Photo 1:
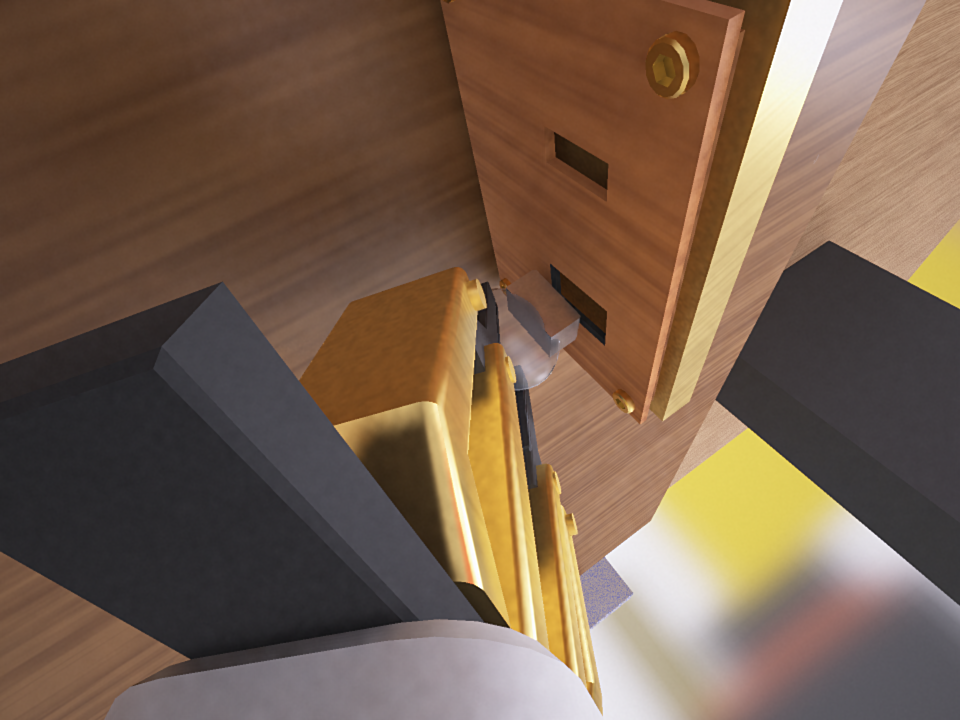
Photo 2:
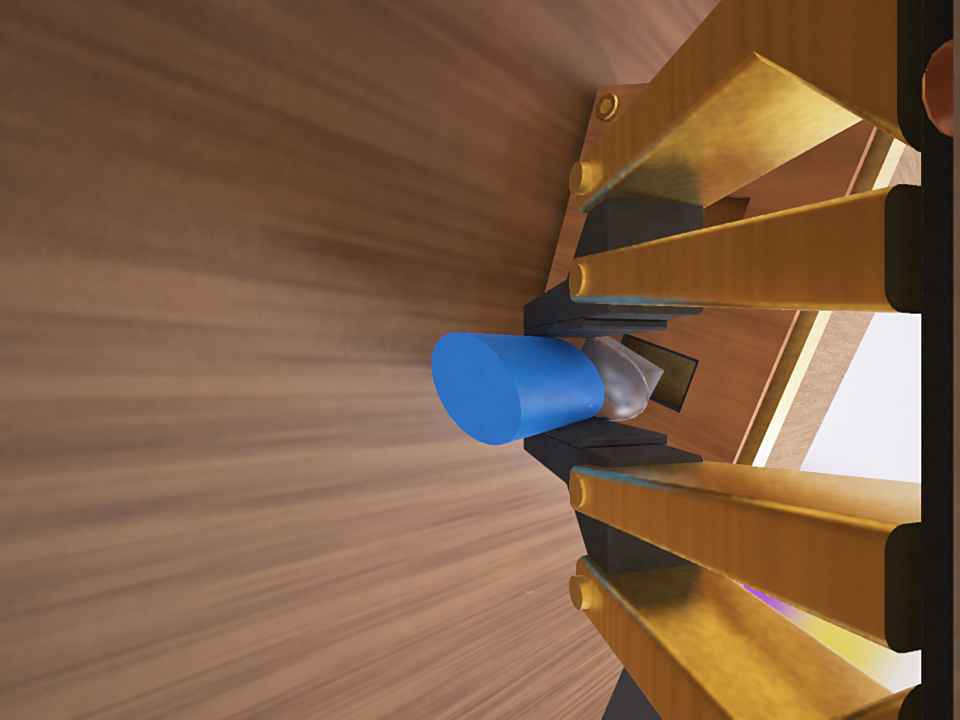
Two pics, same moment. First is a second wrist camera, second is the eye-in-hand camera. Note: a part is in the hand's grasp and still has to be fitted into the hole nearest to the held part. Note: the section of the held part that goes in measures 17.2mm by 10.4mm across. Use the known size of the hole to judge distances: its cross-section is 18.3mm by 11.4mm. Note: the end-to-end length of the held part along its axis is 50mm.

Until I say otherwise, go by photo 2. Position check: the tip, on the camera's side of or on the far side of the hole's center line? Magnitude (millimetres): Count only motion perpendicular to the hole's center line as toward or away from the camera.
4.8 mm to the far side

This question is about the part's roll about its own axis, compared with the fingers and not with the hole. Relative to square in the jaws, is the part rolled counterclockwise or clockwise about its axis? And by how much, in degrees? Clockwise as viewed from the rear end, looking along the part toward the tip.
30.3 deg clockwise

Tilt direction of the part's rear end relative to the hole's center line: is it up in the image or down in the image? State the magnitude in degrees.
1.1 deg down

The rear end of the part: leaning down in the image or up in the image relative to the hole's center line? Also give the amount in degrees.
1.1 deg down

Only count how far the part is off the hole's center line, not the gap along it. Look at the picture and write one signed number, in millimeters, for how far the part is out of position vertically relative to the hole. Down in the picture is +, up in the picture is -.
-0.6 mm

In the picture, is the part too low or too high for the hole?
It's too high in the picture.

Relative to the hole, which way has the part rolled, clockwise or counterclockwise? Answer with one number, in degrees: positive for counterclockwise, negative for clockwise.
-9.7

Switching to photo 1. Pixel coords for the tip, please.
(556, 303)

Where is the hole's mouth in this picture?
(577, 304)

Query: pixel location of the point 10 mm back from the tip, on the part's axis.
(524, 325)

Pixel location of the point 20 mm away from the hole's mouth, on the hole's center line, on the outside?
(509, 349)

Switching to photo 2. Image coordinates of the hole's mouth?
(650, 371)

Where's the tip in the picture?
(626, 370)

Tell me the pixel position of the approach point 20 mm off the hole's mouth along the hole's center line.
(602, 374)

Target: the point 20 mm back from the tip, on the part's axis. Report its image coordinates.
(576, 375)

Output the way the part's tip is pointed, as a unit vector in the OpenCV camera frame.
[0.75, -0.04, 0.66]

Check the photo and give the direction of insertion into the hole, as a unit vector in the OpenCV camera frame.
[0.75, -0.03, 0.66]

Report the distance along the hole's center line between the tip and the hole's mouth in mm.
2.6 mm

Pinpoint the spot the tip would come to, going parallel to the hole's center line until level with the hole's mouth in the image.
(632, 369)

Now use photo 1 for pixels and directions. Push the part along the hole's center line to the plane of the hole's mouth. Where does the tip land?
(565, 297)
